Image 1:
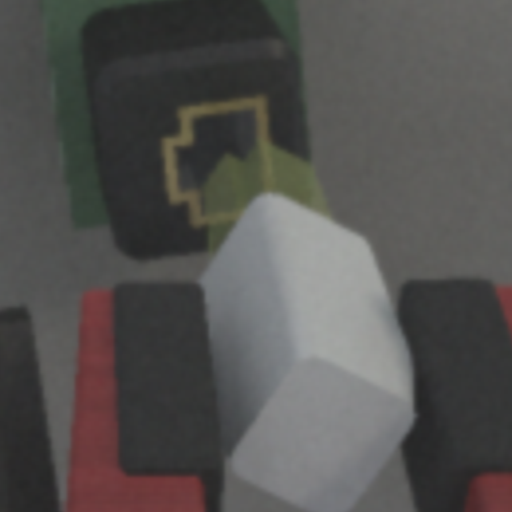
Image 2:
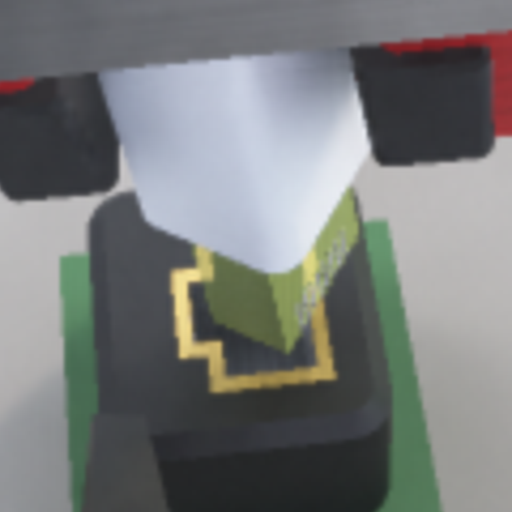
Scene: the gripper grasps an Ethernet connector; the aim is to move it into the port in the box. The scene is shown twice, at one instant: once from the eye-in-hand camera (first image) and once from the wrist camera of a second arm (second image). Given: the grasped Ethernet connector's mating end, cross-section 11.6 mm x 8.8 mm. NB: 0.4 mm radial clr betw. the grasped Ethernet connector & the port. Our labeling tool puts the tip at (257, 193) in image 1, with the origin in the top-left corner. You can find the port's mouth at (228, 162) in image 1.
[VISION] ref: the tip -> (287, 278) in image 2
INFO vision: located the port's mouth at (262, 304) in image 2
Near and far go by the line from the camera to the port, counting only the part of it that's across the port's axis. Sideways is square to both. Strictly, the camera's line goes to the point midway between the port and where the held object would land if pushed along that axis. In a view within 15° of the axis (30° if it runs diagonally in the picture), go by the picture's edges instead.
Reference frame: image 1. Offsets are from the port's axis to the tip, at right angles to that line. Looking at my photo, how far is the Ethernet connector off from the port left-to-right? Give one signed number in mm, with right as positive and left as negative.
+1.6 mm

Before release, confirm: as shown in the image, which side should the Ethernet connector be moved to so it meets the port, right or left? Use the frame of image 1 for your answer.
Left

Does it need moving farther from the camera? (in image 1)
No.

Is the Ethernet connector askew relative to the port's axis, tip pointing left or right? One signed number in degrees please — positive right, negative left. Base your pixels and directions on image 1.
5

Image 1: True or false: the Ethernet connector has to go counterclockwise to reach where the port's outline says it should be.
True.

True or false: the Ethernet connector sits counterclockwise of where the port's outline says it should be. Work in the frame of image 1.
False.
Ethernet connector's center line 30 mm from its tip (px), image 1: (305, 373)
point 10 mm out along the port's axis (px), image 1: (248, 208)
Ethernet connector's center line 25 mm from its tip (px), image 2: (242, 87)
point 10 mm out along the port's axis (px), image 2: (258, 236)
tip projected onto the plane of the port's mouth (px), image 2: (289, 314)
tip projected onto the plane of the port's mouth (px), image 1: (246, 168)
